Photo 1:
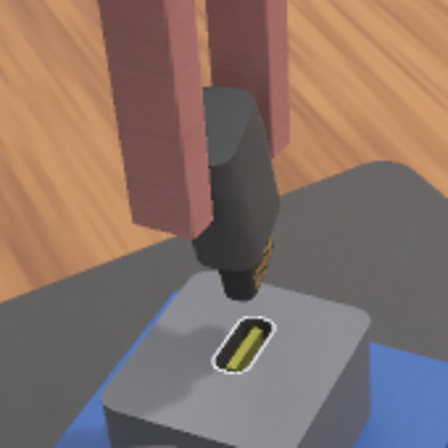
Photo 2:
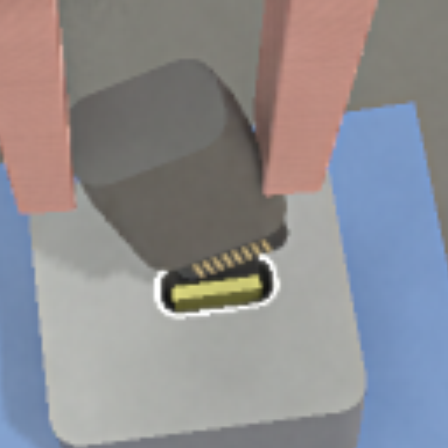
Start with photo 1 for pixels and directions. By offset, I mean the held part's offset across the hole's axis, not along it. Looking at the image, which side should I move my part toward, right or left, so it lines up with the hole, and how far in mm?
Left, 2.0 mm
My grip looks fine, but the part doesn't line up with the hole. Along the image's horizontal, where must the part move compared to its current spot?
To the left of it.
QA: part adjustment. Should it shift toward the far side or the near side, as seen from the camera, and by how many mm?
Near side, 1.4 mm
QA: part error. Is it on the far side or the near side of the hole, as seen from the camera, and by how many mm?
Far side, 1.4 mm
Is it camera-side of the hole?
No.
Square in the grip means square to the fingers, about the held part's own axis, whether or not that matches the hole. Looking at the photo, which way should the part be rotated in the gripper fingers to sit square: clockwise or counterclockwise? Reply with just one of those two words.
clockwise
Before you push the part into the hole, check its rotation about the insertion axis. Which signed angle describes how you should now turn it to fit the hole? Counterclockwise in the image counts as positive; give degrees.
-8°
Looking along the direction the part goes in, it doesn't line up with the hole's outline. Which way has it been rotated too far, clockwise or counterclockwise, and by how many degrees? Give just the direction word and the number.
counterclockwise 8
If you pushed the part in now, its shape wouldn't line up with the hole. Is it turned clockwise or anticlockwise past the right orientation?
It's turned anticlockwise past it.
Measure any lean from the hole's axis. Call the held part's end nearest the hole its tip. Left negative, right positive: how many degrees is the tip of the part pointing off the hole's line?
6°
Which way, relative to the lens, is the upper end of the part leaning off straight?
Toward the lens
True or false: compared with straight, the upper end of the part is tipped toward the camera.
True
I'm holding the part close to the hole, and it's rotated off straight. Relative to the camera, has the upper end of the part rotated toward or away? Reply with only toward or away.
toward
